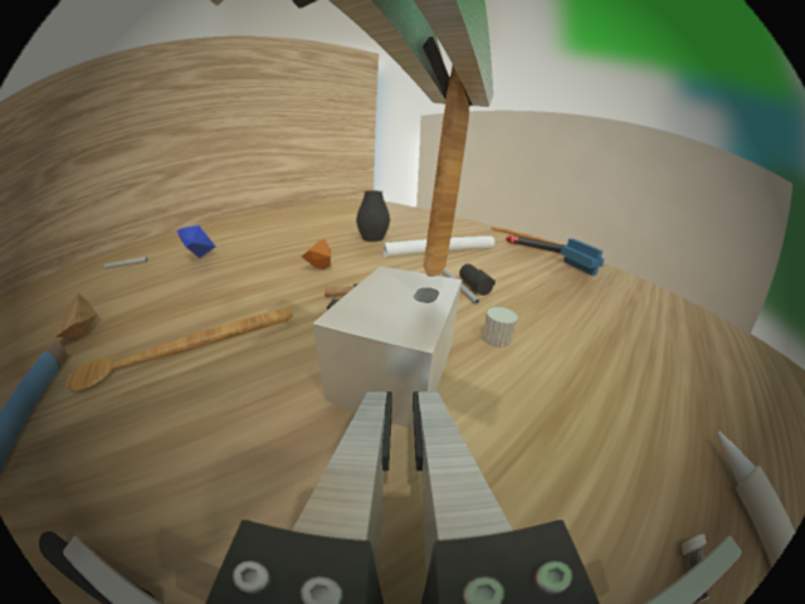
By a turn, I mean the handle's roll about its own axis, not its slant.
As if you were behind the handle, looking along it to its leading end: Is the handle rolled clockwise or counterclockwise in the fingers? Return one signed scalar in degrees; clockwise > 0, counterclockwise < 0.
17

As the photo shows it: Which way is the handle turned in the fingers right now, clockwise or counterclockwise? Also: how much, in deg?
clockwise, 17°

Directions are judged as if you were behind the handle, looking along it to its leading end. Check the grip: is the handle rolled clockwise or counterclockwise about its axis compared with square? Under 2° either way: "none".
clockwise
